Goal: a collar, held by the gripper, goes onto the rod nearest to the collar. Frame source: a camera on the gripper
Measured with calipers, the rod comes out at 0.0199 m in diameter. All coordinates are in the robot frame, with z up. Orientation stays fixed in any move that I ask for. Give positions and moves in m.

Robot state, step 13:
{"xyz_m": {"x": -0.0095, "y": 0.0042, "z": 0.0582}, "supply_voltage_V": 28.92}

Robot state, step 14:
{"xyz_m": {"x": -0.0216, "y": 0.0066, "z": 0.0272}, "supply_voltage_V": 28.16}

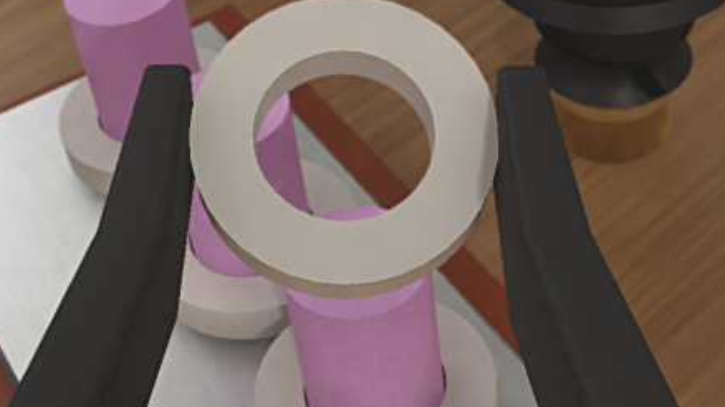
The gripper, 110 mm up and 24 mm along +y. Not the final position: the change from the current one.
{"x": 0.0000, "y": 0.0240, "z": 0.1100}
